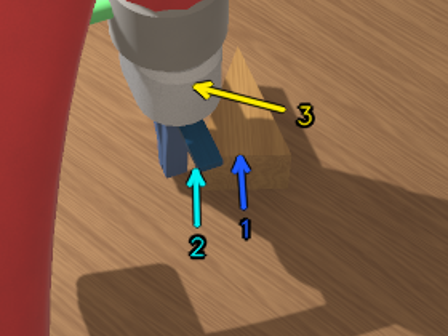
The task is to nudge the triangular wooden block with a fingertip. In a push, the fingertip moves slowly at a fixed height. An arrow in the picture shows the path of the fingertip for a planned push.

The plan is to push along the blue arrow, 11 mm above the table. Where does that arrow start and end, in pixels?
From (243, 207) to (240, 158)

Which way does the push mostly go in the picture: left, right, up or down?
up

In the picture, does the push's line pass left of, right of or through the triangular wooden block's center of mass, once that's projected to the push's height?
Through it

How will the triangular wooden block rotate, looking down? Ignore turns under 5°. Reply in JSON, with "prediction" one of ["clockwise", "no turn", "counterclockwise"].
{"prediction": "no turn"}
